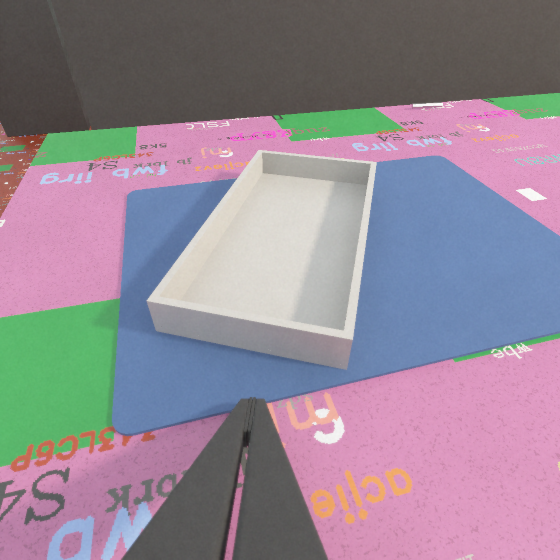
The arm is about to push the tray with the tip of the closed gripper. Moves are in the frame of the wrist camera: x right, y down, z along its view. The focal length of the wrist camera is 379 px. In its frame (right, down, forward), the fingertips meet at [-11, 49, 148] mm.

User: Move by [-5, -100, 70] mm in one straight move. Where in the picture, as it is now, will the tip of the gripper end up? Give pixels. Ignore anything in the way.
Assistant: [252, 190]

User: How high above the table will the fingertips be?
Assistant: 34 mm

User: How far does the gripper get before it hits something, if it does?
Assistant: About 28 mm
